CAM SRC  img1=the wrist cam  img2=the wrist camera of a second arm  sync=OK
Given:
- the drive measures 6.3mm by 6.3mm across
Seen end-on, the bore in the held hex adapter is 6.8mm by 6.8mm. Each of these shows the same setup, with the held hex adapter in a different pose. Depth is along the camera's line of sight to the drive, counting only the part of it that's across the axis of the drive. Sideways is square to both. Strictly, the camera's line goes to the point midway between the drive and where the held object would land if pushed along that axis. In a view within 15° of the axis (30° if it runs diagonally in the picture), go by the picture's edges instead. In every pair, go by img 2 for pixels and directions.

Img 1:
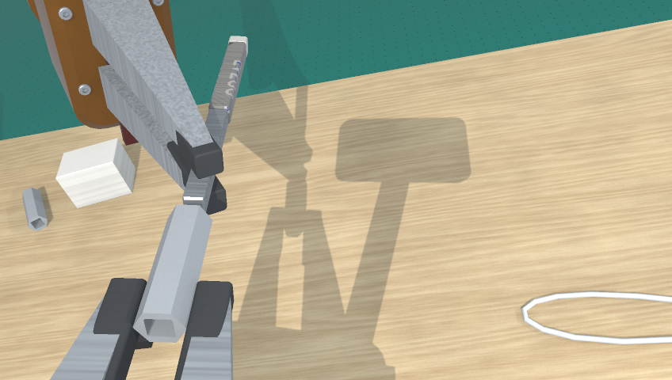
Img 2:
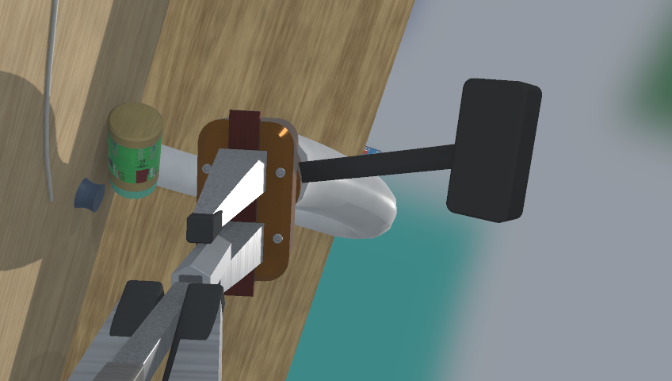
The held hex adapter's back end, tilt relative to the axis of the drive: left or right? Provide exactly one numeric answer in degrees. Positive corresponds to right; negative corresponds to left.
0
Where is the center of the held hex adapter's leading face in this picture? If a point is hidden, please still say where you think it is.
(190, 286)

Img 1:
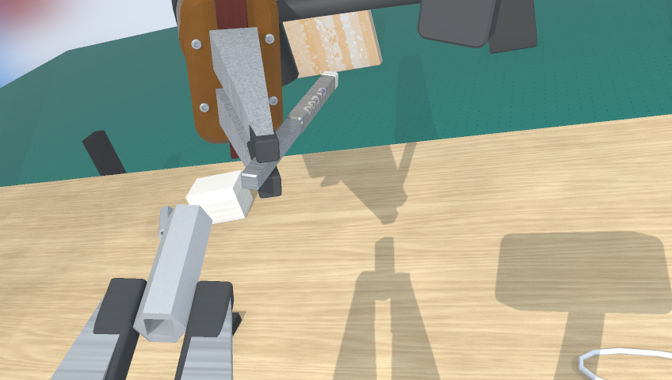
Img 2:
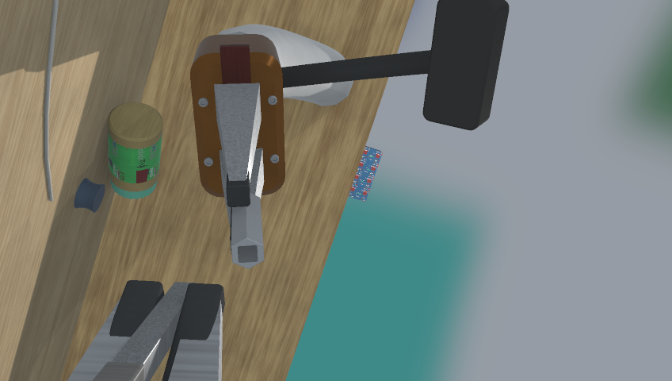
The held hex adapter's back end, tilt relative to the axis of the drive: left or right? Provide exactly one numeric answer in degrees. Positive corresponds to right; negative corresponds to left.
-15
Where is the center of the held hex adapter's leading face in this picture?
(247, 254)

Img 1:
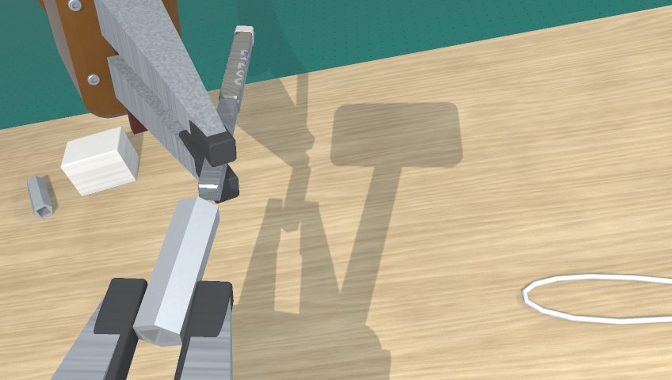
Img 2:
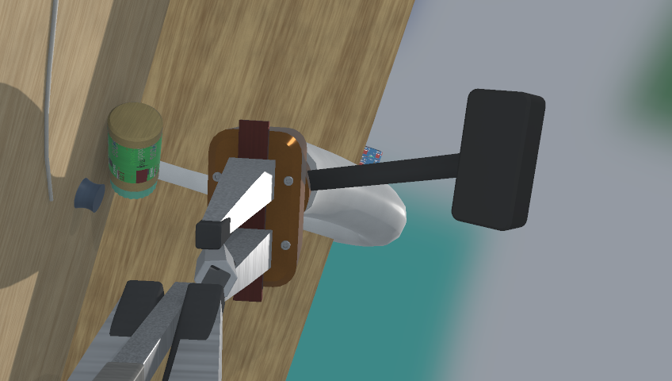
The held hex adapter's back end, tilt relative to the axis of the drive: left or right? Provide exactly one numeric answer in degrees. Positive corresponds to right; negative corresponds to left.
-11
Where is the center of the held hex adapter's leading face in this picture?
(216, 279)
